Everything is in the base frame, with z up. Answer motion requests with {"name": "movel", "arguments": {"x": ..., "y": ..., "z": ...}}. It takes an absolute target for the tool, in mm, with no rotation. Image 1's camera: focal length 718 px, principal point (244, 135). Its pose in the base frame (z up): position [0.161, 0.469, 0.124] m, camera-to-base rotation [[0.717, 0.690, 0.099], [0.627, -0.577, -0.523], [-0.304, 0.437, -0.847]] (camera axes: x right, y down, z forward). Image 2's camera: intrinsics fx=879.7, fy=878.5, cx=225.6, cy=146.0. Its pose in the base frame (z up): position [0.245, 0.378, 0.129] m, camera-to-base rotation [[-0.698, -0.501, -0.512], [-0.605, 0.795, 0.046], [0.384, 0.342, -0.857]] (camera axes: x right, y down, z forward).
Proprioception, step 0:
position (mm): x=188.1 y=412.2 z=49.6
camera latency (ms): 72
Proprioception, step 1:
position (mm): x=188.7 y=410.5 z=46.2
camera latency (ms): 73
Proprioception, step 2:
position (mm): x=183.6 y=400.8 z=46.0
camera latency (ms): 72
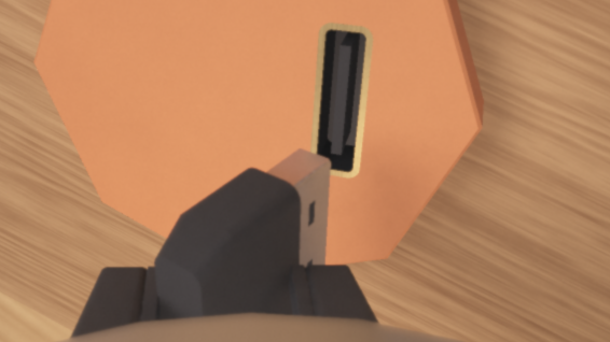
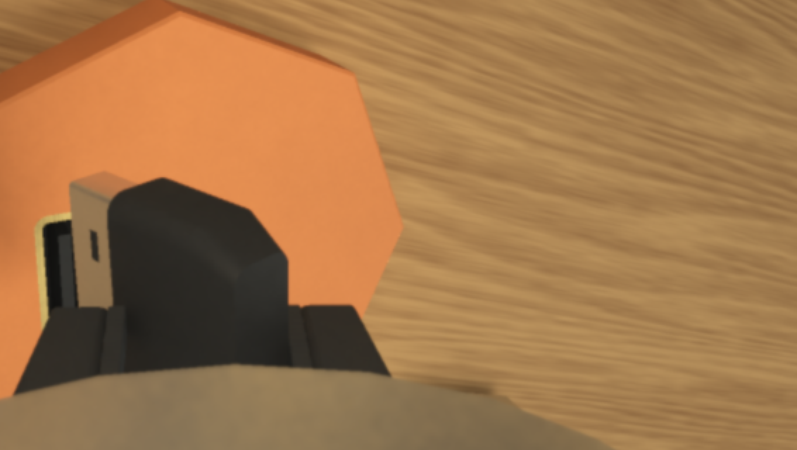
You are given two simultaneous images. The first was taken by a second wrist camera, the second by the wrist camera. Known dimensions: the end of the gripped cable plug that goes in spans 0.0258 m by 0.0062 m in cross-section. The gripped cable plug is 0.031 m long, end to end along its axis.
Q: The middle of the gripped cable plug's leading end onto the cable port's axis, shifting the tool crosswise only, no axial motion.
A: {"name": "movel", "arguments": {"x": 175.0, "y": 411.5, "z": 46.0}}

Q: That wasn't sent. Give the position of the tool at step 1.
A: x=188.7 y=410.5 z=46.2

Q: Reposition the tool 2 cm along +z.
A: {"name": "movel", "arguments": {"x": 183.6, "y": 400.8, "z": 66.0}}
